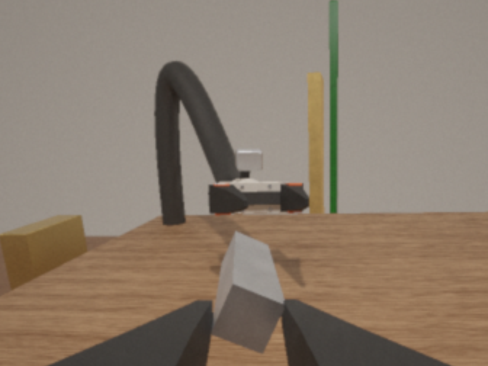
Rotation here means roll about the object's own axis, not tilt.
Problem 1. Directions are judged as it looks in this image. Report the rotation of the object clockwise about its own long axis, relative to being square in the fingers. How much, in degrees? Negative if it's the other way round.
24

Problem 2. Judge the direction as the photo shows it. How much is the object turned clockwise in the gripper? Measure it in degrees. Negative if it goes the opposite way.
24
